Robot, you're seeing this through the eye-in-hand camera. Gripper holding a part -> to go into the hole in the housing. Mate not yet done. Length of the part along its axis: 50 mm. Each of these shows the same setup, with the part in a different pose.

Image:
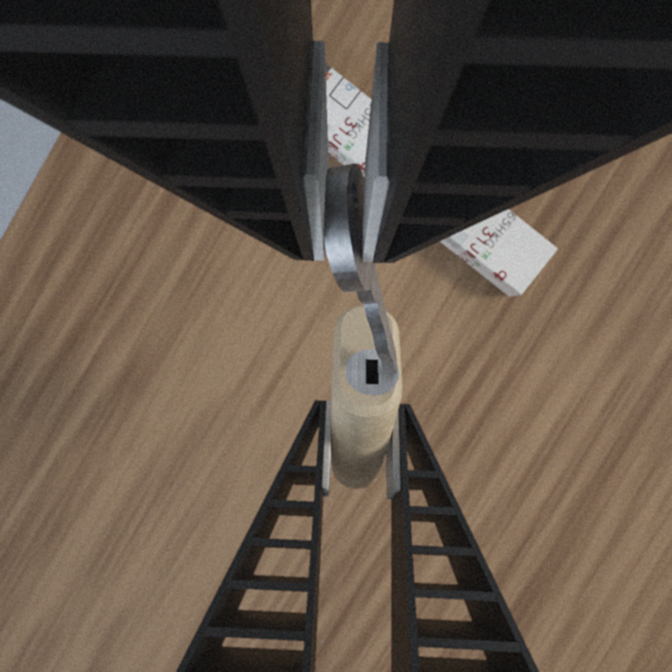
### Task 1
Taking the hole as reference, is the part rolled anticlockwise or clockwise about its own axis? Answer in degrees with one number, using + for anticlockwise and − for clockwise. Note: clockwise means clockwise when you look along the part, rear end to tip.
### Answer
-5
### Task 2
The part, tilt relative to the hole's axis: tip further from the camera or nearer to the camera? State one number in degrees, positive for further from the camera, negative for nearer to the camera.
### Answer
0
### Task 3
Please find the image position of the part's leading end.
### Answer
(391,370)
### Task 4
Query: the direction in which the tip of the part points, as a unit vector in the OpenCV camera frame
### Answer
[0.26, 0.63, 0.73]

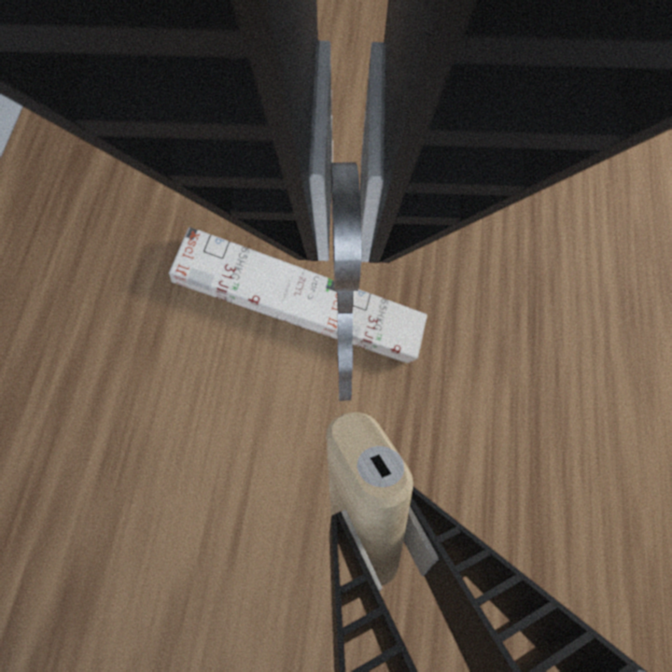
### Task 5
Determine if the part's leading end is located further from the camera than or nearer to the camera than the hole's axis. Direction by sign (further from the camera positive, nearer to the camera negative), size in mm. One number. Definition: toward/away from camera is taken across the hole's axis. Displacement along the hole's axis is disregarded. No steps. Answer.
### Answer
-3
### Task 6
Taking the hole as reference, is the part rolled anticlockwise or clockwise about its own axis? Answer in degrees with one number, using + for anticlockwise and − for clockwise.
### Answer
-23
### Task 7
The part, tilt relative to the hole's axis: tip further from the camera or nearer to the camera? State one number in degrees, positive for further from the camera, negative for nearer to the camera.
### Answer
0
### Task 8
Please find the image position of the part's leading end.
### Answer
(345,397)
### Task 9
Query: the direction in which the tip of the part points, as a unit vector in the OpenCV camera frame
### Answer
[0.01, 0.77, 0.64]

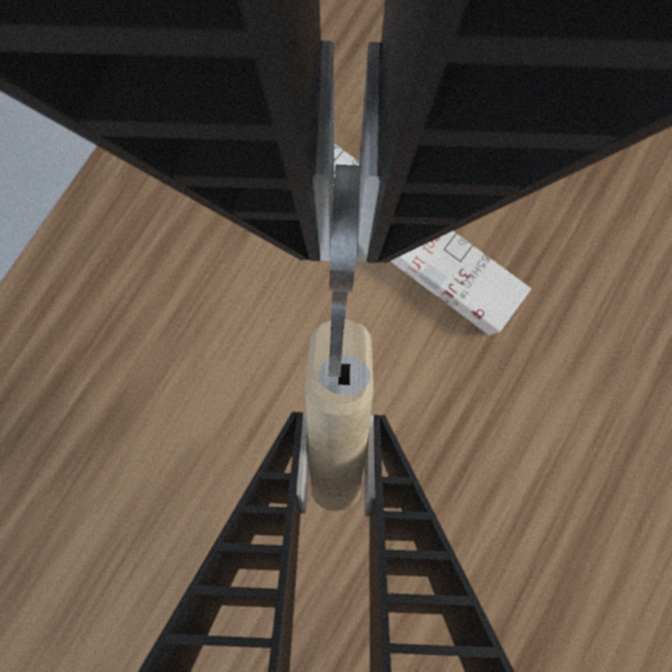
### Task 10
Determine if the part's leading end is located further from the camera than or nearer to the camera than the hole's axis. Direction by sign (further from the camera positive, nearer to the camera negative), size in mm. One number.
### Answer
-2
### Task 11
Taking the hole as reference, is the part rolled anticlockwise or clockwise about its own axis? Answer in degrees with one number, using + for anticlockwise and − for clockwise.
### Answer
0
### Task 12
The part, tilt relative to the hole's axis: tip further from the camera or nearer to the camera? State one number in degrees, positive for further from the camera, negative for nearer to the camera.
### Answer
6
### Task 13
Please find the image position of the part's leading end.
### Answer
(334,373)
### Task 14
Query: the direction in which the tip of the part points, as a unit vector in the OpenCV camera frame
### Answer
[-0.04, 0.64, 0.76]

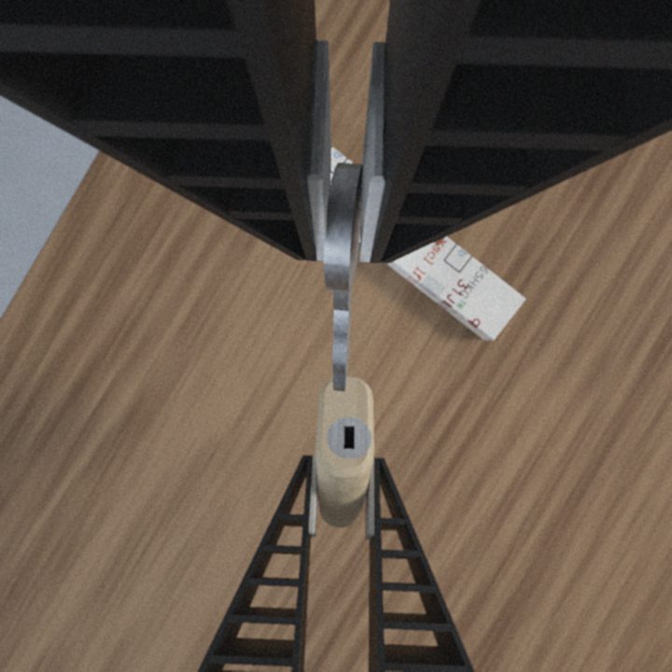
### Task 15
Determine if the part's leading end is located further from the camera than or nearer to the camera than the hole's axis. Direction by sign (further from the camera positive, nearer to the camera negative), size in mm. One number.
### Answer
-1
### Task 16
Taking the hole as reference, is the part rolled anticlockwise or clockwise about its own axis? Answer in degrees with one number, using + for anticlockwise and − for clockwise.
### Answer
-6
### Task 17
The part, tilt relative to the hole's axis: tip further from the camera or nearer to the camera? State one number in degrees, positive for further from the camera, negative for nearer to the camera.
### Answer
-7
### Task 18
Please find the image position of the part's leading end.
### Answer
(339,387)
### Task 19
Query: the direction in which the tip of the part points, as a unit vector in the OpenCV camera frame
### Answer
[-0.02, 0.72, 0.69]

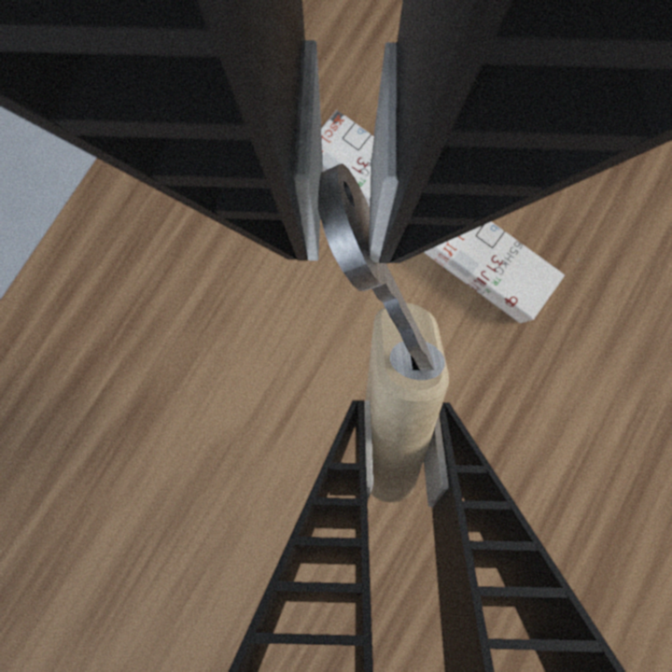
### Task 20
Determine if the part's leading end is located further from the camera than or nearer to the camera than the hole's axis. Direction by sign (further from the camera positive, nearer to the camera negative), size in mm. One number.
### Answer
-3
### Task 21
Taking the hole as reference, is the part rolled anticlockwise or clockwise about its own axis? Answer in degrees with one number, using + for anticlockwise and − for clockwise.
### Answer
-1
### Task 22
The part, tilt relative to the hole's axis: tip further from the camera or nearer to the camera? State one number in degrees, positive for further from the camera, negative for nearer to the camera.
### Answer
12
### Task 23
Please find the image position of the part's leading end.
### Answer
(427,367)
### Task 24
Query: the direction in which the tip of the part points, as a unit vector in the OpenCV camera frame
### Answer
[0.44, 0.61, 0.66]

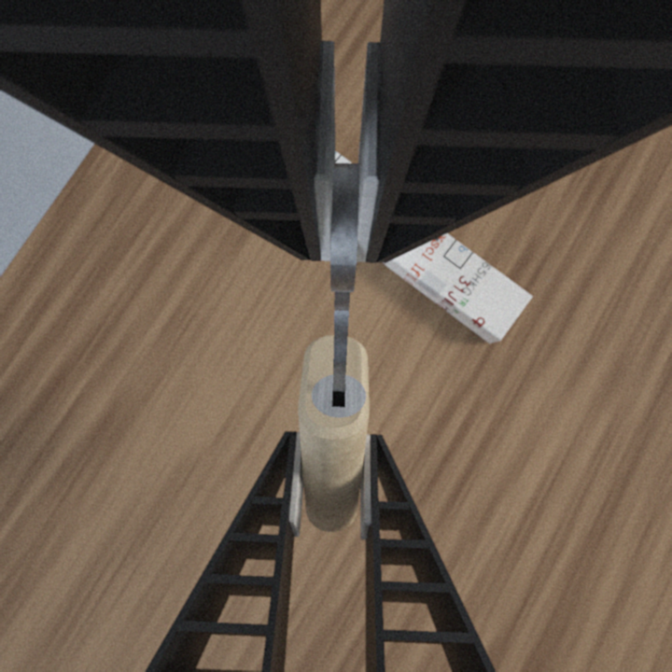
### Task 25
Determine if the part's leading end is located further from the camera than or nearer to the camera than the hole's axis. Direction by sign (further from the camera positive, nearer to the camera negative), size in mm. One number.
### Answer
0
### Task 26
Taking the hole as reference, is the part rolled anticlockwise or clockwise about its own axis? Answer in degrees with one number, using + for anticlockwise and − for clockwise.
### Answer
0
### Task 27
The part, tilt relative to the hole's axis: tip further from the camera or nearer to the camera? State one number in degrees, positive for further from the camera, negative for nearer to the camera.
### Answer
0
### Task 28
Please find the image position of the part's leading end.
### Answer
(339,387)
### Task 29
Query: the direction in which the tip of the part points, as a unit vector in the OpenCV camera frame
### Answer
[-0.02, 0.72, 0.69]

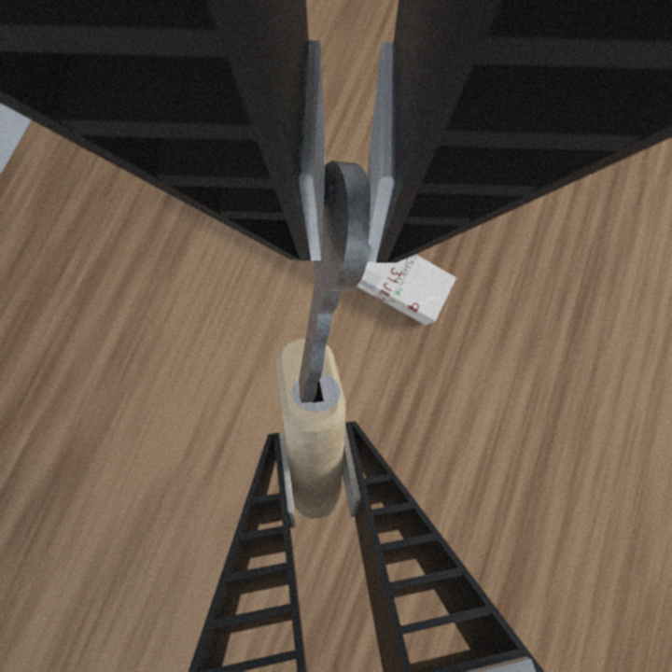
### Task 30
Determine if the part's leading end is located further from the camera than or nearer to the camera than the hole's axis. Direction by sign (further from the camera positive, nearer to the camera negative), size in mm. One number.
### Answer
-12
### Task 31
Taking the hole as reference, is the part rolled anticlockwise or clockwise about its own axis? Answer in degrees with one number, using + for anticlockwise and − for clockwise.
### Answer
4
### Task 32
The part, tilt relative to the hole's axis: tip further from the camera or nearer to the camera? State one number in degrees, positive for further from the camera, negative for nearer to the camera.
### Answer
-5
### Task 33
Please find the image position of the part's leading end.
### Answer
(306,399)
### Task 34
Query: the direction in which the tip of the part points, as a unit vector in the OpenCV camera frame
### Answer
[-0.17, 0.77, 0.61]

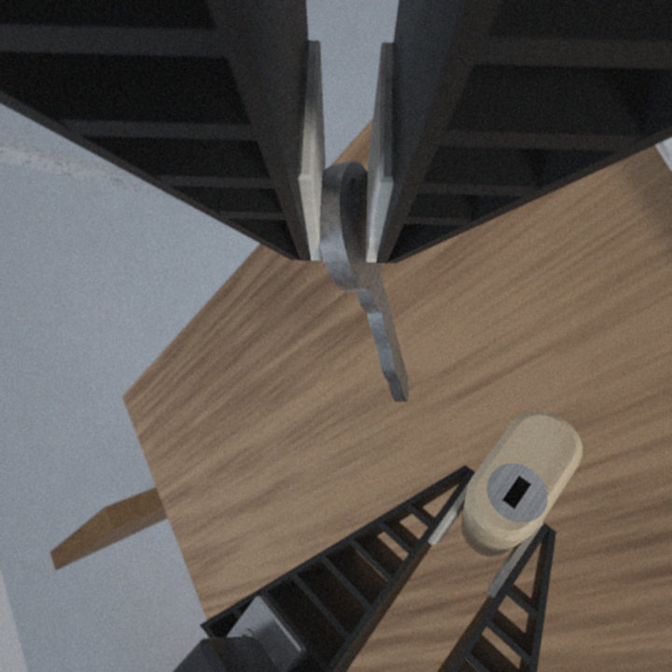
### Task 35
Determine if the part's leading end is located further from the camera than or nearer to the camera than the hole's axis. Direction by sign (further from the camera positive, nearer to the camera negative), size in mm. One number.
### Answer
11
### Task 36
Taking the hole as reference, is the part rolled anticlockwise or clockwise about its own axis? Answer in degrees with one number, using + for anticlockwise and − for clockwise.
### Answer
30
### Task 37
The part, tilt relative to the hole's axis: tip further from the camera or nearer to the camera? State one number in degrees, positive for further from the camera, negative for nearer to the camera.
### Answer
-19
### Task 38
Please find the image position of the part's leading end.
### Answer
(401,398)
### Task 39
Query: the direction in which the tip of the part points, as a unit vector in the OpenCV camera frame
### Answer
[0.28, 0.76, 0.58]
